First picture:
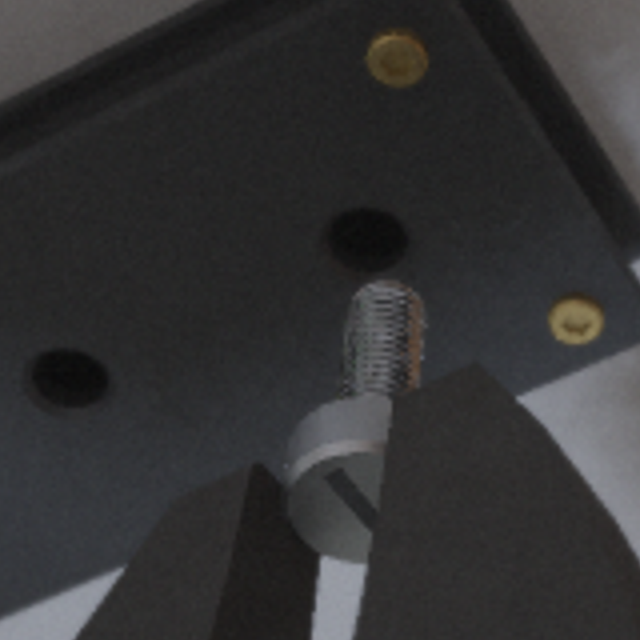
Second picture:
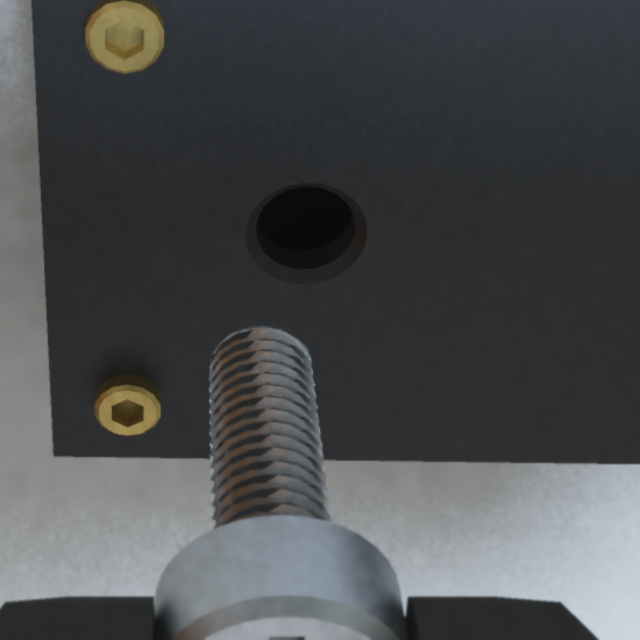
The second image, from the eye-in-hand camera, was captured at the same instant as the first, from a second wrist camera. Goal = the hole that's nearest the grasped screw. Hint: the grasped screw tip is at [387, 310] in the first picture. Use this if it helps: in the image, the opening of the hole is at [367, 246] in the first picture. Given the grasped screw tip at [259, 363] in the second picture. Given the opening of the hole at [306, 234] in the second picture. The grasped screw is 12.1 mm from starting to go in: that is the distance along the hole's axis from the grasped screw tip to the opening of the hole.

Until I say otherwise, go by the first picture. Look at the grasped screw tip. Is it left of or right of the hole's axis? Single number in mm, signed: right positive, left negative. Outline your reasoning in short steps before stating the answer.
Tip at [387, 310], hole at [367, 246]
Gap along the axis ≈ 12.1 mm
Pushed straight in, it lands at [398, 221]
Its miss has a component of 27.6 px right
Scale that way ≈ 12.3 px/mm
Offset = 27.6 / 12.3 = 2.2 mm
=> 2.2
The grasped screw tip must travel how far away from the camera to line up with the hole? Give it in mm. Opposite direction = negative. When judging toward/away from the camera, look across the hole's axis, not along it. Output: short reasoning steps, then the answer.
The first picture: tip at [387, 310], hole at [367, 246]
The second picture: tip at [259, 363], hole at [306, 234]
Let g be the gap along the axis, d the offset away from the first picture's camera, and s the offset to the right in the first picture
s ≈ 2.2 mm
In the first picture it looks 4.6 mm out along the axis: 0.58 g + 0.81 d - 0.01 s = 4.6
In the second picture it looks 7.0 mm out along the axis: 0.56 g - 0.55 d - 0.62 s = 7.0
Solving: g = 12.1 mm, d = -2.9 mm
=> 2.9
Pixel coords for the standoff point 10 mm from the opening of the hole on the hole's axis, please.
[357, 319]
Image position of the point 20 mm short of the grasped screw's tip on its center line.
[366, 485]
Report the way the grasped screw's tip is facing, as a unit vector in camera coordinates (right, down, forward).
[-0.03, -0.57, 0.82]
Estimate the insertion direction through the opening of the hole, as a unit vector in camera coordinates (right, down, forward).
[-0.03, -0.57, 0.82]
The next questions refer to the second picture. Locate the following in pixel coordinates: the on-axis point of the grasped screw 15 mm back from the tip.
[274, 563]
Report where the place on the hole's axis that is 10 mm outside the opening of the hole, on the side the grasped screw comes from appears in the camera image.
[319, 329]
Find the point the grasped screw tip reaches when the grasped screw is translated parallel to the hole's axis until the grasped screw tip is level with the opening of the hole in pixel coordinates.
[251, 245]
